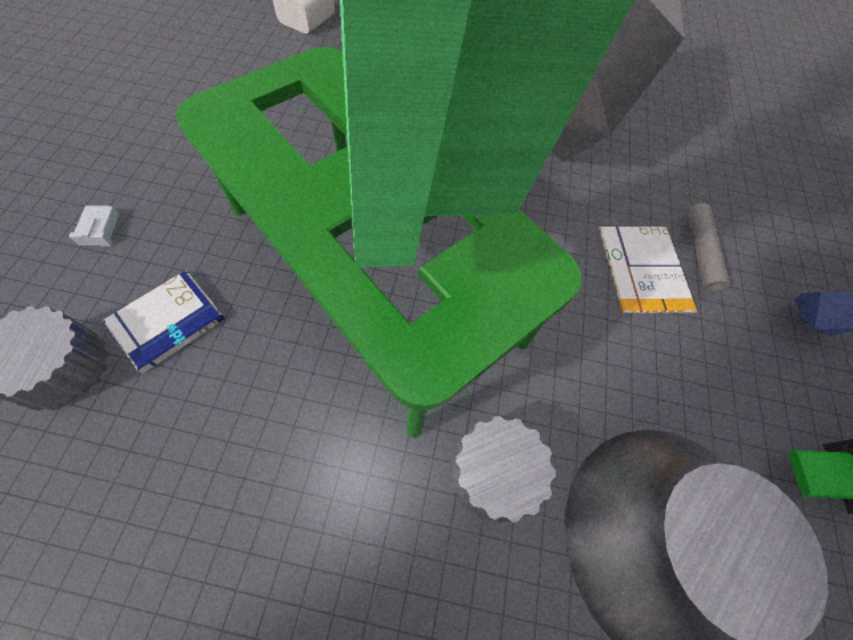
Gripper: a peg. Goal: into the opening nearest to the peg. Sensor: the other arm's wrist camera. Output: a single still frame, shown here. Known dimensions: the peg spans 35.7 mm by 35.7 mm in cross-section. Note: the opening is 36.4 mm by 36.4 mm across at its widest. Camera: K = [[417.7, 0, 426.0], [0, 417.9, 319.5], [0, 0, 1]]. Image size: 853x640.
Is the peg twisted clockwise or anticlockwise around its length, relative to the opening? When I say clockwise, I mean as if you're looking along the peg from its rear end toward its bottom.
Clockwise

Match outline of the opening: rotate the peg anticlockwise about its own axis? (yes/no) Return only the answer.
Yes

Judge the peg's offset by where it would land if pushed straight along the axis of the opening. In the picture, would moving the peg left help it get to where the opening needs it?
Yes

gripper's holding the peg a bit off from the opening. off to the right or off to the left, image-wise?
to the right

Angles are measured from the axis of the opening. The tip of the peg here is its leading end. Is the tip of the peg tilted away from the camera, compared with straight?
Yes

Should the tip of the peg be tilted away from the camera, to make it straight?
No

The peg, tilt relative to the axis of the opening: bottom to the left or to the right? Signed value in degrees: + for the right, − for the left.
-4

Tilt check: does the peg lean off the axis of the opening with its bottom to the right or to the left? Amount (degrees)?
4° left

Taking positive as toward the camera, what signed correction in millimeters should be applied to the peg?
-5.6 mm

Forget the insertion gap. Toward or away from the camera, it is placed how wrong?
Too much toward the camera
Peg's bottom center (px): (433, 192)
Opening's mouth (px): (420, 239)
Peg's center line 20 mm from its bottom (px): (450, 118)
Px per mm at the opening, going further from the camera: 2.9
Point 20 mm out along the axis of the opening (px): (425, 187)
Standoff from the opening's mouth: 24.8 mm
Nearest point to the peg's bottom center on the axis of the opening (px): (426, 172)
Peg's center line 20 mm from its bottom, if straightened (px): (442, 111)
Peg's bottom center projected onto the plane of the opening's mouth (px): (426, 257)
